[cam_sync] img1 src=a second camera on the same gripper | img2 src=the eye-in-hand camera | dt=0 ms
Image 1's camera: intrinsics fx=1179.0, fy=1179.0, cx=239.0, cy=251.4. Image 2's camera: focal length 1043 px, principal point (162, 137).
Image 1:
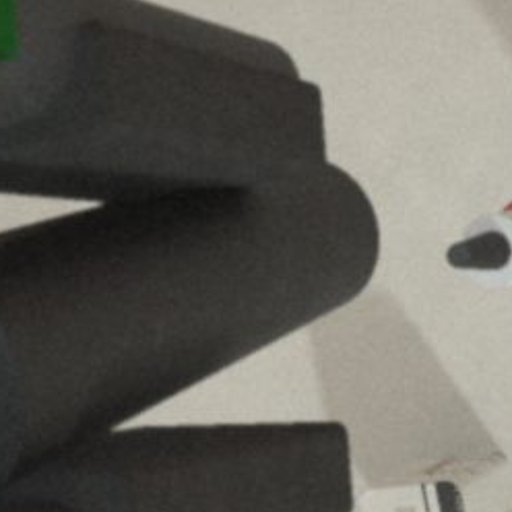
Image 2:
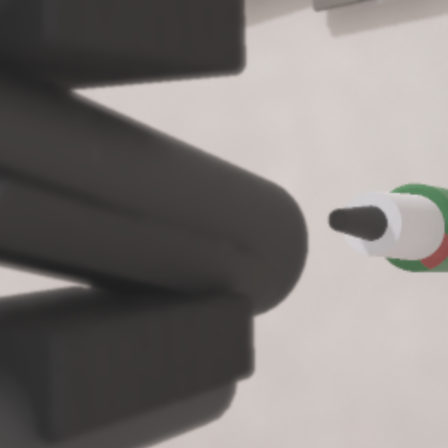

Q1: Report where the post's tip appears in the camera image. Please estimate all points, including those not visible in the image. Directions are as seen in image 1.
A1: (458, 255)

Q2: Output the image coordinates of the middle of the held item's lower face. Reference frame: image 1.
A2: (309, 234)

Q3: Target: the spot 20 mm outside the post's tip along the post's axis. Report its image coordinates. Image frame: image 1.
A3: (360, 270)

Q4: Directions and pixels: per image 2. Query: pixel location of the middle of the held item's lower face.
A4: (246, 247)

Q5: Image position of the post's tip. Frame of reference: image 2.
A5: (338, 220)

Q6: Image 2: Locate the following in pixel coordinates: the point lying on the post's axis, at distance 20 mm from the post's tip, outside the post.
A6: (245, 211)

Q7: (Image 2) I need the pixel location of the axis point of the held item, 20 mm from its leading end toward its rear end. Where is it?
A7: (107, 201)

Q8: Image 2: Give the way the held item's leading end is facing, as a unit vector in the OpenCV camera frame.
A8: [0.56, 0.25, 0.79]

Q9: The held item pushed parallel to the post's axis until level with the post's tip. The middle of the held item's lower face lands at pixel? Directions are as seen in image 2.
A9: (357, 251)

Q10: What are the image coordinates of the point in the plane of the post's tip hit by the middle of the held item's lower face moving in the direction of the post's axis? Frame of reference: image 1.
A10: (432, 223)

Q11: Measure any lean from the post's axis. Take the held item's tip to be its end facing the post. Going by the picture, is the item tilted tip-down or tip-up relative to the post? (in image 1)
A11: tip-up

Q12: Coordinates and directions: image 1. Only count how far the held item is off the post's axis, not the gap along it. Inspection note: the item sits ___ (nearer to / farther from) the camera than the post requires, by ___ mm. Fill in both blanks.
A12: Farther from, 2 mm

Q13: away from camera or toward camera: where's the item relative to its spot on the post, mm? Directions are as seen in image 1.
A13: away from camera, 2 mm

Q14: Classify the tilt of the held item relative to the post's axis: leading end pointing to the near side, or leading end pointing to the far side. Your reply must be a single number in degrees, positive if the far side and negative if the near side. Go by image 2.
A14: -1

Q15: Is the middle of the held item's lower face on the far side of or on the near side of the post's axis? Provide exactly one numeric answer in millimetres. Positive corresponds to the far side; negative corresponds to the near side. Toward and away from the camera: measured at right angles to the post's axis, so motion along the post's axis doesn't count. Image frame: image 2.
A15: -2

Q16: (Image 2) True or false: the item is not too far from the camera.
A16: True
